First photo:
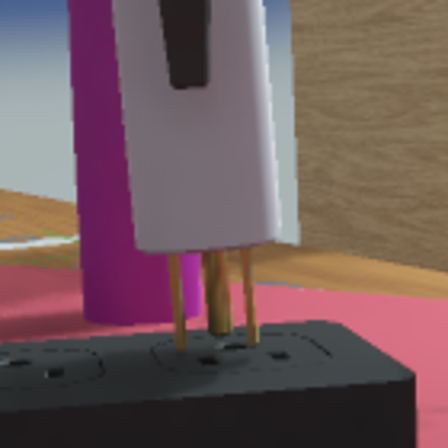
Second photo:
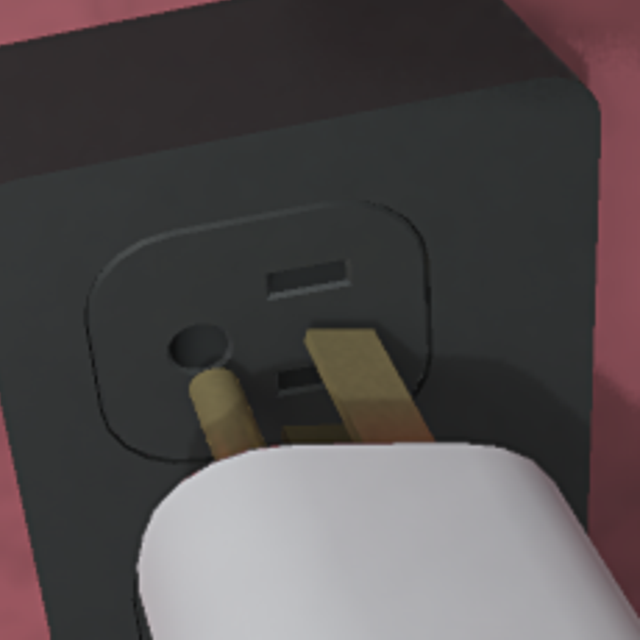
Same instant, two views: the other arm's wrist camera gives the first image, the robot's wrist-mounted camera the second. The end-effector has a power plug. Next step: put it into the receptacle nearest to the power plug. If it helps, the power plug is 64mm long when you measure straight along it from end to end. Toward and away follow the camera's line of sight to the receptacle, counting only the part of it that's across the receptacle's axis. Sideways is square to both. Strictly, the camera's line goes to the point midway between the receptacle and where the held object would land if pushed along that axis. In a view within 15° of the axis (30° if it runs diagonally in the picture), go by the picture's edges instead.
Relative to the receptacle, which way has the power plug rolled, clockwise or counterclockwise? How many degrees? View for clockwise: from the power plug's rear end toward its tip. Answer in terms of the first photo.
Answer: clockwise, 14°

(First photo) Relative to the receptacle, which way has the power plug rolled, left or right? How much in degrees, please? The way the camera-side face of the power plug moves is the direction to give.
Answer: left, 14°

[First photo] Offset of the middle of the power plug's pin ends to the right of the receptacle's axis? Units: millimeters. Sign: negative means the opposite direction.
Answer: -3.3

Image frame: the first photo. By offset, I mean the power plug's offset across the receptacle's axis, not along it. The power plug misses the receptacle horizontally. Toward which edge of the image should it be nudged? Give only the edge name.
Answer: right

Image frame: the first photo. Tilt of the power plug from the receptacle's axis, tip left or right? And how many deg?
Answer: right, 2°

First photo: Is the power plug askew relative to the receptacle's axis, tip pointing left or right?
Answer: right

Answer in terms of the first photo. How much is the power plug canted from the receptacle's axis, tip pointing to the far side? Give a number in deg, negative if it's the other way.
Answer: 1

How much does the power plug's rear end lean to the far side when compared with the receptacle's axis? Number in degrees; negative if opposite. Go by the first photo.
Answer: -1

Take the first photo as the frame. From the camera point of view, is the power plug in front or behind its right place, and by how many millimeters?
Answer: In front, 0.7 mm

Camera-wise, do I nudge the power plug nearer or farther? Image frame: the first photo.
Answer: farther

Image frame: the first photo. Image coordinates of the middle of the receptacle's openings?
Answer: (238, 352)

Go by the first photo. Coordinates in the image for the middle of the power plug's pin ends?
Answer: (219, 340)

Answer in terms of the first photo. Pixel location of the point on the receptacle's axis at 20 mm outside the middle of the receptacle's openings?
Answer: (233, 243)

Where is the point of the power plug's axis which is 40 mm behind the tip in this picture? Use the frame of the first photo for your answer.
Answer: (199, 119)

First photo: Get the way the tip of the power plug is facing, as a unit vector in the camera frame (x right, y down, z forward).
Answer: [0.10, 0.98, 0.15]

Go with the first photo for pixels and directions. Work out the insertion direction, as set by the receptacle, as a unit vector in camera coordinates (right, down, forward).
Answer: [0.06, 0.99, 0.14]

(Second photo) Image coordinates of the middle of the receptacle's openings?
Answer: (259, 339)

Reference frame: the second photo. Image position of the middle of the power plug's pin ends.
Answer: (272, 381)

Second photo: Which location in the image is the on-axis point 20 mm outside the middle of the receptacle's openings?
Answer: (332, 497)

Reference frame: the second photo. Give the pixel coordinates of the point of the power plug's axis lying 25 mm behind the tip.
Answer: (371, 605)

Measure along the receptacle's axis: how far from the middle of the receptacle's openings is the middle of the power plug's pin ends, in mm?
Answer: 2.5 mm

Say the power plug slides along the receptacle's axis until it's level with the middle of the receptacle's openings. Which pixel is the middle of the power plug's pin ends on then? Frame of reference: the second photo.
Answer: (264, 364)

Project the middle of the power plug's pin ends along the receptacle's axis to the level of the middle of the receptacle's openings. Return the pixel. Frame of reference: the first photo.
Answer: (220, 353)

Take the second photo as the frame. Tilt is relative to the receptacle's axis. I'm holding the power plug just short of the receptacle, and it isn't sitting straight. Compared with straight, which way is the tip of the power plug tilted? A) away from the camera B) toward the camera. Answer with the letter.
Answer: B

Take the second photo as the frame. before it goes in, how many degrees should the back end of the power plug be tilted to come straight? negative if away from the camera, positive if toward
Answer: +3°
